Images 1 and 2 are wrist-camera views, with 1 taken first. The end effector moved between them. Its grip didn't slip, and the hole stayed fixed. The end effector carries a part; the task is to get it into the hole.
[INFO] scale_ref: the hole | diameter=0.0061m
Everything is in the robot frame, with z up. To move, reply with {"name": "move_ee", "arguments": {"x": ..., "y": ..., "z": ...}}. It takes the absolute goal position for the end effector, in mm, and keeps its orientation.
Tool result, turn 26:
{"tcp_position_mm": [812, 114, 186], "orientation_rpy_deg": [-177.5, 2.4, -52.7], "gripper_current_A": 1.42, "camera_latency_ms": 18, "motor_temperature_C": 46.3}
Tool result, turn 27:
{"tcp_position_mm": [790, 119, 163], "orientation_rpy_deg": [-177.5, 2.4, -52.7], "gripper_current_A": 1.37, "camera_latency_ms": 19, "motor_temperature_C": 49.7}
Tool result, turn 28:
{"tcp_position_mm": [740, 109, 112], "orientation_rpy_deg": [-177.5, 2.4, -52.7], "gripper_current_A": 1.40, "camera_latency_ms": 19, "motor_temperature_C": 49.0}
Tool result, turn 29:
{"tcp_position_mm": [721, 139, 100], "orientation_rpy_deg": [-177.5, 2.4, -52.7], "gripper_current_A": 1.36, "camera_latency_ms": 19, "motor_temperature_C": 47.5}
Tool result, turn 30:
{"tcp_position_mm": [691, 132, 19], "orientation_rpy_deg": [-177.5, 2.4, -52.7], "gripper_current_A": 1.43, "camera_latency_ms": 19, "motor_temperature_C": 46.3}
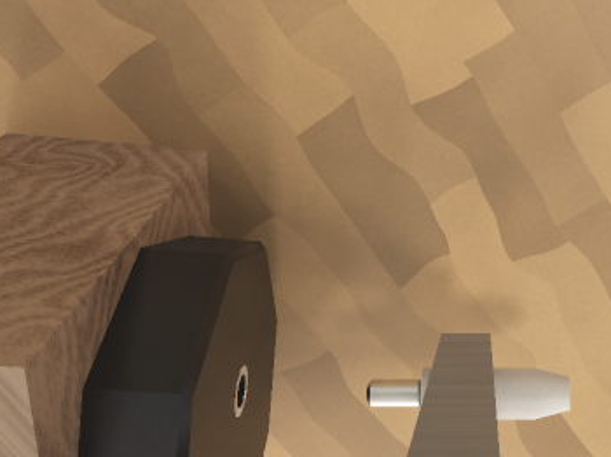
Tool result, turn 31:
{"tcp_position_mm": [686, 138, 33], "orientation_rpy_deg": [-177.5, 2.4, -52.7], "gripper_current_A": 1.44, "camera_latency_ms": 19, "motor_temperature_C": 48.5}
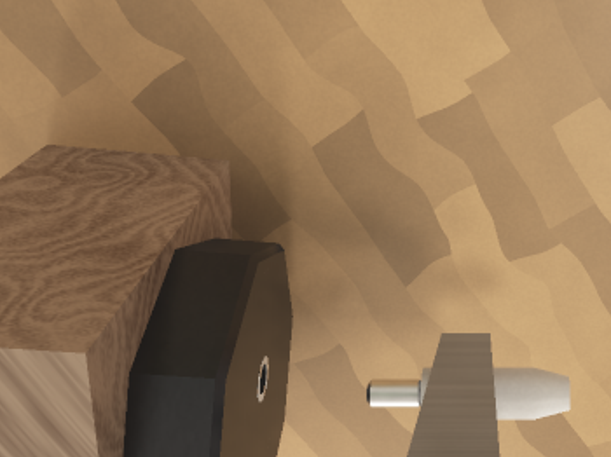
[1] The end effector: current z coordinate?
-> 33 mm
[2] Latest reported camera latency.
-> 19 ms
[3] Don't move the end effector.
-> {"name": "move_ee", "arguments": {"x": 686, "y": 138, "z": 33}}
